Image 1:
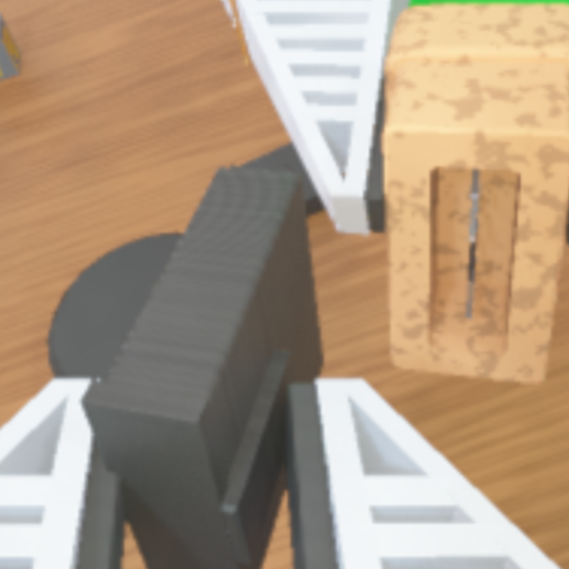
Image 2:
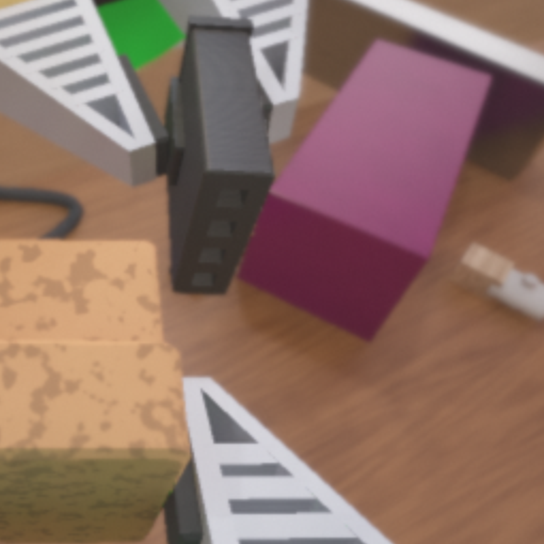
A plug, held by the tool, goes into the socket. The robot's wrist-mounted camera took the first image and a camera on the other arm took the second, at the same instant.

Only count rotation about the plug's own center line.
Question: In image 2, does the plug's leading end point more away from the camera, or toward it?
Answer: toward
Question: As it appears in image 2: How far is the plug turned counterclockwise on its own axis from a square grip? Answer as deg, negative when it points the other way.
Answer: -10
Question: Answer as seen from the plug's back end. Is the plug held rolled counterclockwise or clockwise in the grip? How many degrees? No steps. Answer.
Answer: counterclockwise, 10°
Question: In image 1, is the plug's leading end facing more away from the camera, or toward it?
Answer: away
